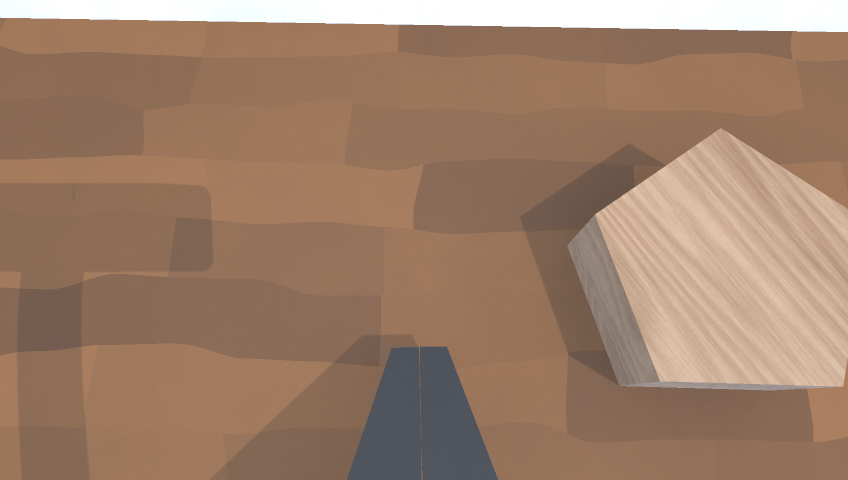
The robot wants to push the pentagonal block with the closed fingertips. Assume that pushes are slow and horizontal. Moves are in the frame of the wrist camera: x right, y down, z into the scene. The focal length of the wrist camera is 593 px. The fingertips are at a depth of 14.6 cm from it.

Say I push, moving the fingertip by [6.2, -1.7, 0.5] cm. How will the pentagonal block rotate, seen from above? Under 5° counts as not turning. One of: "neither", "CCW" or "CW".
neither
